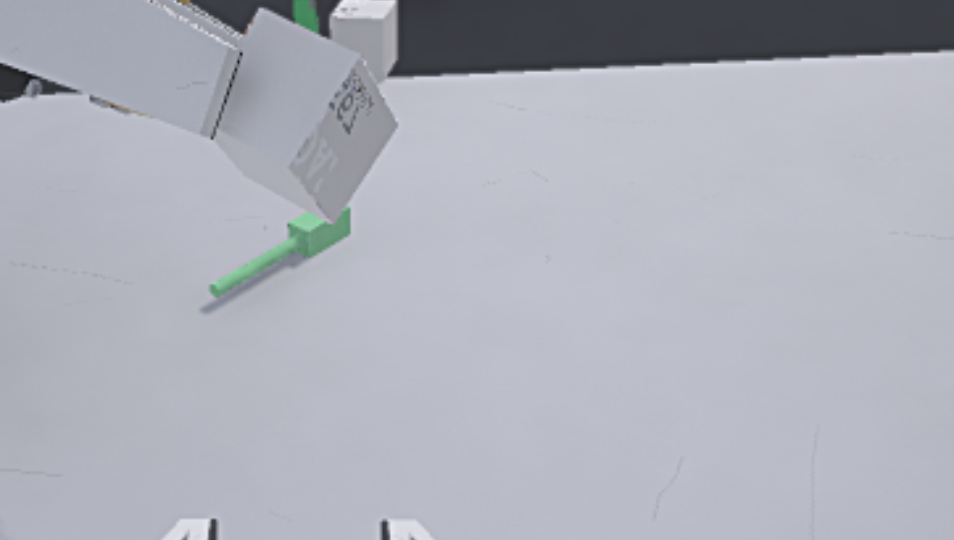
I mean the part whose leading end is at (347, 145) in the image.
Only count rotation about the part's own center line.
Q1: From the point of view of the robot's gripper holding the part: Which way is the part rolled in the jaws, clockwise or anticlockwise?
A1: Anticlockwise
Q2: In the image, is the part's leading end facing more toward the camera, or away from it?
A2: Toward
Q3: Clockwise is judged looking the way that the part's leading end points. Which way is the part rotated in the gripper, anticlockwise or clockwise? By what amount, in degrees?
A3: 20° anticlockwise
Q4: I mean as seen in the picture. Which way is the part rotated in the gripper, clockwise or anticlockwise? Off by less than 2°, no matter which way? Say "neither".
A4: Clockwise
